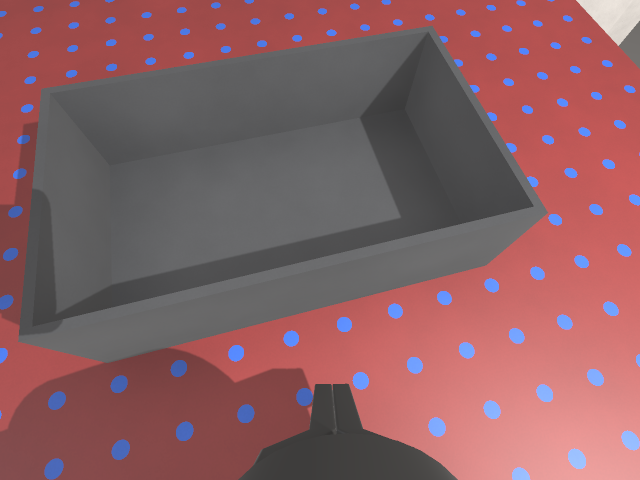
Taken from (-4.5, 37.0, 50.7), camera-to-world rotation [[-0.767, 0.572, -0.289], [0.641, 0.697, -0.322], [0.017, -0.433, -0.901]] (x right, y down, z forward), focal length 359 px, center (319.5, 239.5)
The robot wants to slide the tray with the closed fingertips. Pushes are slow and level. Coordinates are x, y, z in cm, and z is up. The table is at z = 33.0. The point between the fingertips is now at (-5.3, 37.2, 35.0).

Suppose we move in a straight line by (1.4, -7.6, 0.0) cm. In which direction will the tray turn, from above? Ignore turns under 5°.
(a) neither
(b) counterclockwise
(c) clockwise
c
